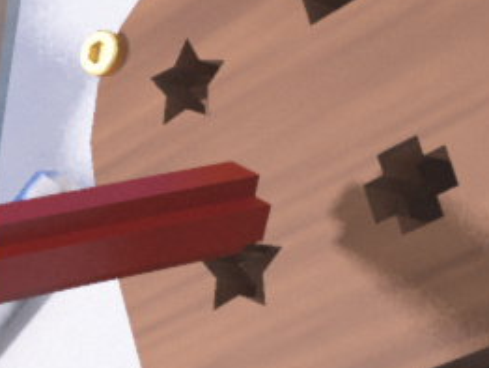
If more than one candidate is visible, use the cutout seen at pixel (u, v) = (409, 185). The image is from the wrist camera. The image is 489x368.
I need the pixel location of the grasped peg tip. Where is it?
(239,206)
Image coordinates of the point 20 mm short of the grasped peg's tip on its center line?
(50,244)
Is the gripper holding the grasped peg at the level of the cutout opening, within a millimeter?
no
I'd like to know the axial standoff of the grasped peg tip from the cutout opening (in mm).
11 mm
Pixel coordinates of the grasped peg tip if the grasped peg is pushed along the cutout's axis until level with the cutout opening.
(311,221)
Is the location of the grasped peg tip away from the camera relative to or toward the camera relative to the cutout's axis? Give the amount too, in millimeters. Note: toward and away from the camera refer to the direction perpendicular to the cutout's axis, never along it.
away, 8 mm
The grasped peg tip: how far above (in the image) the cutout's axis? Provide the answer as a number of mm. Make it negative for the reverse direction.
-5
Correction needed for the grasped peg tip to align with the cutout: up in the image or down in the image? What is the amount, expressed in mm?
up, 5 mm
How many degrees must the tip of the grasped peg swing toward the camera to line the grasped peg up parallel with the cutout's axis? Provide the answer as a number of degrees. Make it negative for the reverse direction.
-7.8
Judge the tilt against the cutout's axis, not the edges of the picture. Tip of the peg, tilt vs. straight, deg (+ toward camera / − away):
7.8°
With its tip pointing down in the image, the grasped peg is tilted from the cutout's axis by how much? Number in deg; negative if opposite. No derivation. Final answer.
-17.7
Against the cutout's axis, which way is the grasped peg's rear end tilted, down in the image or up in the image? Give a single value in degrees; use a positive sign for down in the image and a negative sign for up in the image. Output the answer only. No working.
17.7
